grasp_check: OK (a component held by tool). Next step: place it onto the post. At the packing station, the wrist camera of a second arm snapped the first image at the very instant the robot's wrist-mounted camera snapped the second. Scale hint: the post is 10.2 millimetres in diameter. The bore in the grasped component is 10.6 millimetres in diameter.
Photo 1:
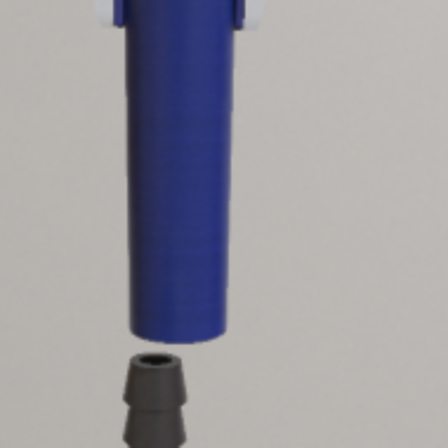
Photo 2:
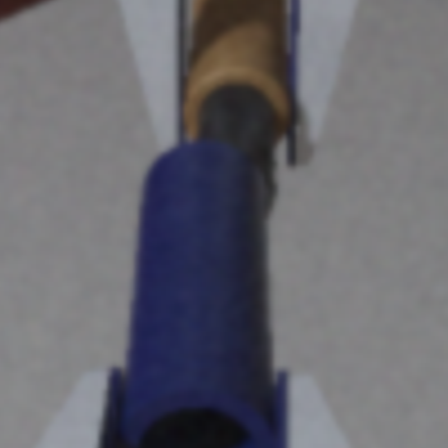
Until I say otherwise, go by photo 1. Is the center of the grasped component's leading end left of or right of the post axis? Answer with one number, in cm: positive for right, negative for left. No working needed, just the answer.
0.32
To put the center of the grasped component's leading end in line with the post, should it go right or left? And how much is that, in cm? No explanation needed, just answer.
0.32 cm left
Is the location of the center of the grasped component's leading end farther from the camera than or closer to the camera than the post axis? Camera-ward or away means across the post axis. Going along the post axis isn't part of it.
Closer
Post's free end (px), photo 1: [155, 359]
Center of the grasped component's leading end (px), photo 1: [177, 330]
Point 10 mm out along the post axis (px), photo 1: [156, 295]
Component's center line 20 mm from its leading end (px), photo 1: [178, 188]
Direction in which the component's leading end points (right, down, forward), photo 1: [0.00, 0.92, 0.39]
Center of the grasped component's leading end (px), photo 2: [203, 195]
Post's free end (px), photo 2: [234, 216]
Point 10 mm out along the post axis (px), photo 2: [233, 259]
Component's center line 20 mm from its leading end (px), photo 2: [201, 286]
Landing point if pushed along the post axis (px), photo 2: [205, 168]
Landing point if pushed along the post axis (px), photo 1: [176, 373]
